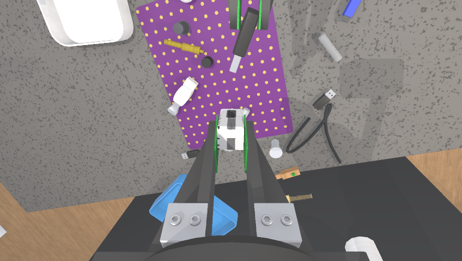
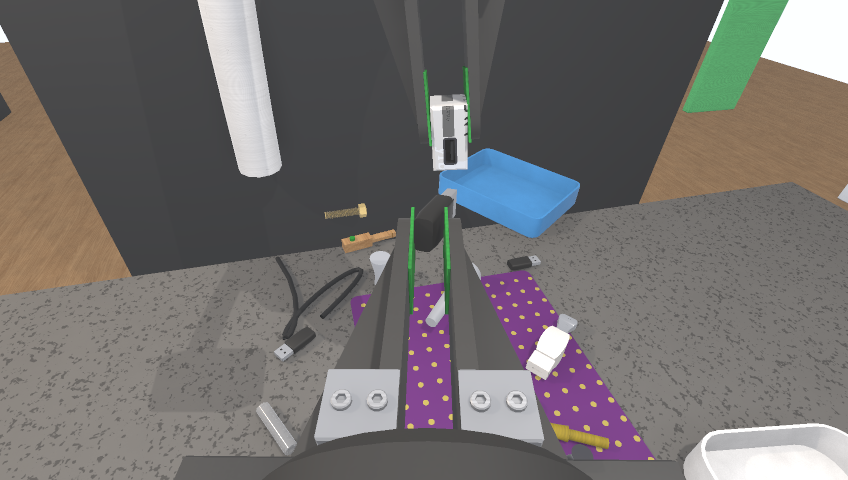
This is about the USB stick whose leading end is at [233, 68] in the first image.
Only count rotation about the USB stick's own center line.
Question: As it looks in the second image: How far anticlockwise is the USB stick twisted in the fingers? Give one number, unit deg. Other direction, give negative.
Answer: -2.0
